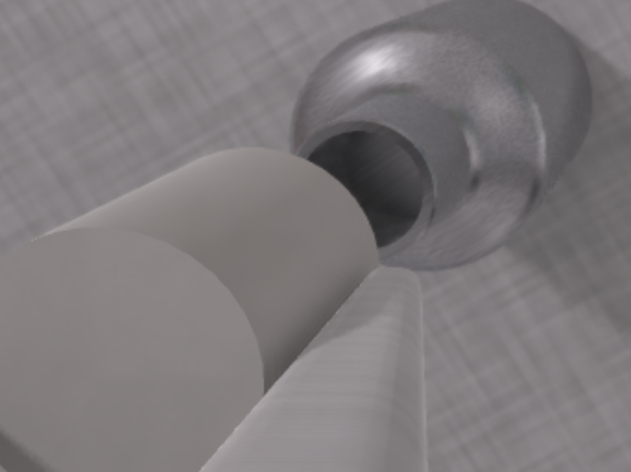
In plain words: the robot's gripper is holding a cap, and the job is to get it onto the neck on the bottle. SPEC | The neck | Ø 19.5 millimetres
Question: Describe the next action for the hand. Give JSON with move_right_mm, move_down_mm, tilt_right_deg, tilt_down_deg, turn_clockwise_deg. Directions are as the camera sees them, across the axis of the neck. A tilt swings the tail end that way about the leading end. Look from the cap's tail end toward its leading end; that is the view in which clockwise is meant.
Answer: {"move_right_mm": -0.1, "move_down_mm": 0.4, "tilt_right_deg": 0, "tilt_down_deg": 0, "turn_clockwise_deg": 0}
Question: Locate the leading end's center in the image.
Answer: [260, 262]
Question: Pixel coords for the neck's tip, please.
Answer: [361, 190]
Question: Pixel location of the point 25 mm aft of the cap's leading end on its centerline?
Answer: [115, 369]
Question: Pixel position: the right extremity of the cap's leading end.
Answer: [380, 261]
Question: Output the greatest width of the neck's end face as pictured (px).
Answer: 152 px
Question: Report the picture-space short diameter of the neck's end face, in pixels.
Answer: 142 px
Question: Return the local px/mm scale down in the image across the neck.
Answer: 7.5
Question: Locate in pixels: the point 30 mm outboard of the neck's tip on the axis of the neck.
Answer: [249, 273]
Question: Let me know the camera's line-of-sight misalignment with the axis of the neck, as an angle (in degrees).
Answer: 26 degrees
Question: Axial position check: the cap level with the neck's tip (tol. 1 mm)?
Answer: No
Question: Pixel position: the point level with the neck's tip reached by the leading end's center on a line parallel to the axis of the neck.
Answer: [362, 188]
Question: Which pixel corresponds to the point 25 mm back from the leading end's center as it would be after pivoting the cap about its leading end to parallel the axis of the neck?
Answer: [115, 367]
